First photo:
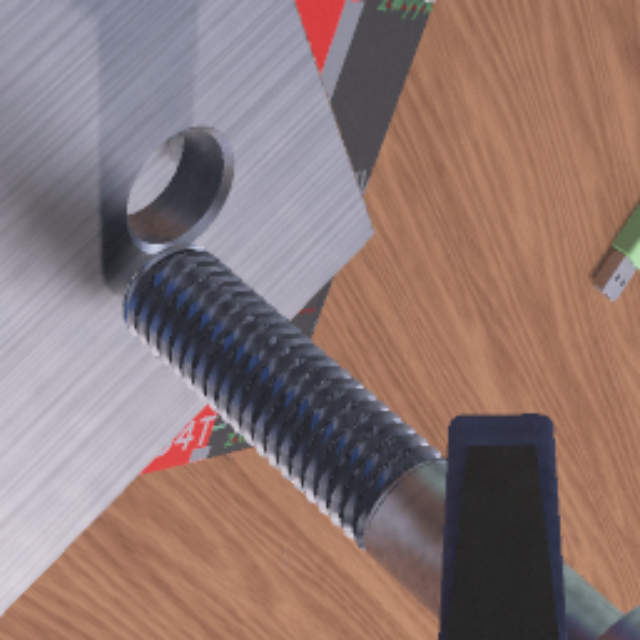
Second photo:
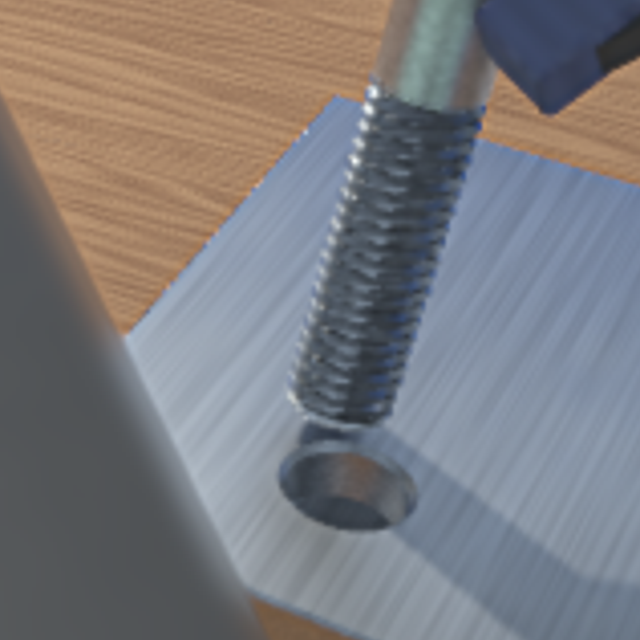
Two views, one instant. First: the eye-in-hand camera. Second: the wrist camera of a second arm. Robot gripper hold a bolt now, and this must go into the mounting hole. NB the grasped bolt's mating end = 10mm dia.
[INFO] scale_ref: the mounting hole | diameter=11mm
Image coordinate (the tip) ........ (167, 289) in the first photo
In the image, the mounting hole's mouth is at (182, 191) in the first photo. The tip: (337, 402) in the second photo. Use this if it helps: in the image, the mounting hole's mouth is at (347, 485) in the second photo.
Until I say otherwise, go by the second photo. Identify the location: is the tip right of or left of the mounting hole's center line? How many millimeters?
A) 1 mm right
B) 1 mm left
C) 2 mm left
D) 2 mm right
C

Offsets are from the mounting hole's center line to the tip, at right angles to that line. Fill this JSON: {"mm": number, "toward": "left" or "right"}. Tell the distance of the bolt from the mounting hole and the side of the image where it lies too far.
{"mm": 2, "toward": "left"}

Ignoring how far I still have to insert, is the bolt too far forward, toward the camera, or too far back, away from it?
It's too far back.

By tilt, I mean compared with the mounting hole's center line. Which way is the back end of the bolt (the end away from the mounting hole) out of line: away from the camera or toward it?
Away from the camera

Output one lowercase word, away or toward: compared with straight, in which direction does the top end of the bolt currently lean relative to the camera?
away

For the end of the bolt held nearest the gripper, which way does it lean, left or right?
right

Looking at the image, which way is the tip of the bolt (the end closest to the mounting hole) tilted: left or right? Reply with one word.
left
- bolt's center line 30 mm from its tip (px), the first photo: (392, 492)
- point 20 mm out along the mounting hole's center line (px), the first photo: (348, 305)
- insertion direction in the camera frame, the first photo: [-0.76, -0.54, 0.37]
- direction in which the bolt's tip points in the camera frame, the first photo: [-0.68, -0.59, 0.43]
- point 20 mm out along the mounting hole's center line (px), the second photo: (388, 303)
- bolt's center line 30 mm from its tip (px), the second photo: (424, 107)
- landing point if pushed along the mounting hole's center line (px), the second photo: (332, 428)
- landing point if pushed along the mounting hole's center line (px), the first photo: (142, 271)
